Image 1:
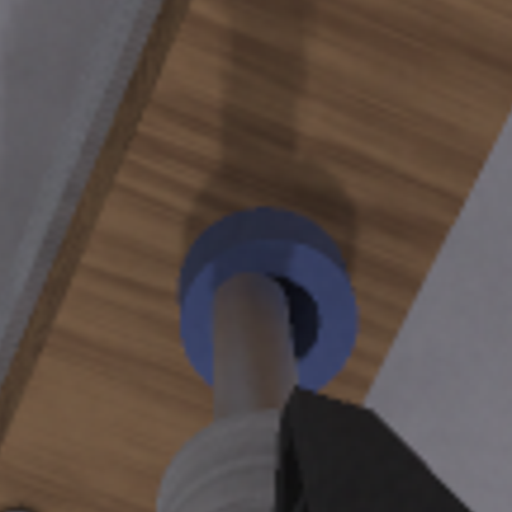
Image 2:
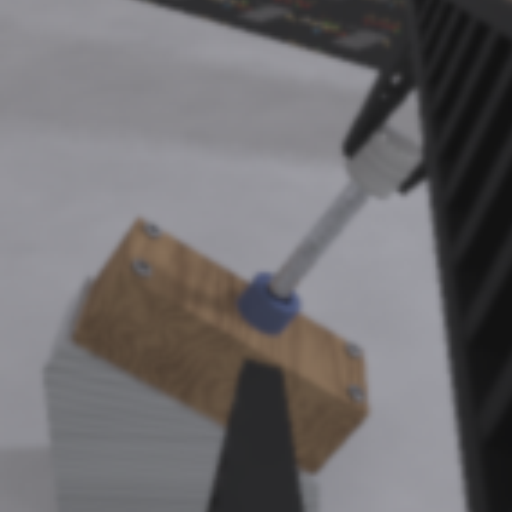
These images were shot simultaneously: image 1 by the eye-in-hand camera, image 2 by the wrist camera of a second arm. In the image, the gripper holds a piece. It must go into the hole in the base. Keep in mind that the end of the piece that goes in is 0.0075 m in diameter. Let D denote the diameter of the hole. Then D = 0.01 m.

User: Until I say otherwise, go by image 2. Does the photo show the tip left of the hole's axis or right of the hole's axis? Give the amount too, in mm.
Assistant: Left, 0.5 mm

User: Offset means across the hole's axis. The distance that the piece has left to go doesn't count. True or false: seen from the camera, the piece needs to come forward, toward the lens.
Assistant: False

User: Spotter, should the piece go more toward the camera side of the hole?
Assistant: No

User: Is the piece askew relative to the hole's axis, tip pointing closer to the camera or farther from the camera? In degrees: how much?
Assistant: Farther, 2°

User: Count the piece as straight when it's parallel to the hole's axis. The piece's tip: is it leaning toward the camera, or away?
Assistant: away
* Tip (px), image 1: [249, 308]
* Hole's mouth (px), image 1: [269, 324]
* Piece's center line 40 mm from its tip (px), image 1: [263, 475]
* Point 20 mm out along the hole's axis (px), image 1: [283, 401]
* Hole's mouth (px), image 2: [278, 292]
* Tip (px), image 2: [278, 289]
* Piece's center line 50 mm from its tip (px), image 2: [375, 170]
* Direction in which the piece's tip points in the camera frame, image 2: [-0.56, 0.73, 0.40]
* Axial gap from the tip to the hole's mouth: 2.6 mm
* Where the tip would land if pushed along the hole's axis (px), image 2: [274, 295]
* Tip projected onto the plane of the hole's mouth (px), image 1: [247, 299]
